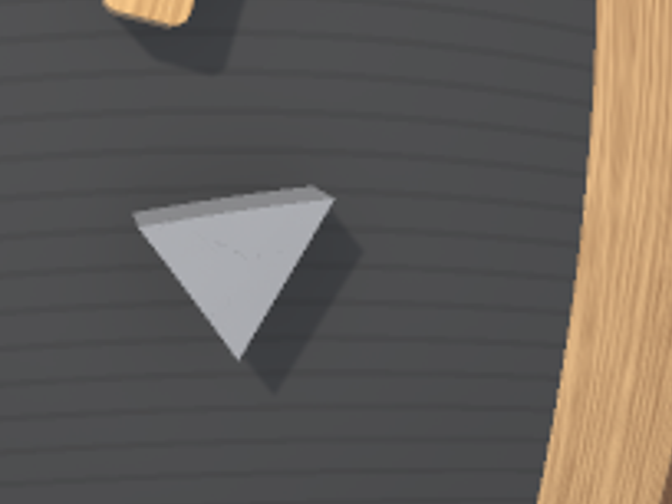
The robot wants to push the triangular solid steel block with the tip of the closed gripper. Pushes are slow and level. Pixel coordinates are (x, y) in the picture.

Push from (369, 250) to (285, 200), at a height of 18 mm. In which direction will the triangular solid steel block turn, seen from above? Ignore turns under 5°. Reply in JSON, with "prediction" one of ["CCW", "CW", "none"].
{"prediction": "CCW"}
